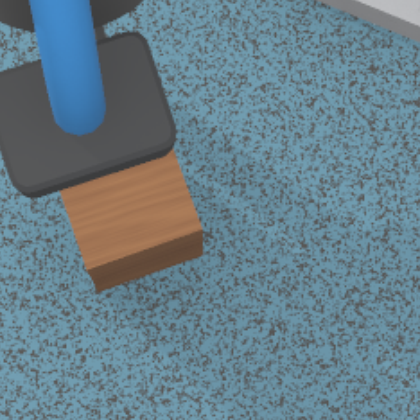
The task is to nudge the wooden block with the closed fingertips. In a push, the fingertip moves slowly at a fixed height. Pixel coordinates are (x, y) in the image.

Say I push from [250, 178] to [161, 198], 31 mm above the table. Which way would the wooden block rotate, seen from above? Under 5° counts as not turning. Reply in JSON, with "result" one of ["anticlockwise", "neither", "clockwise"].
{"result": "neither"}
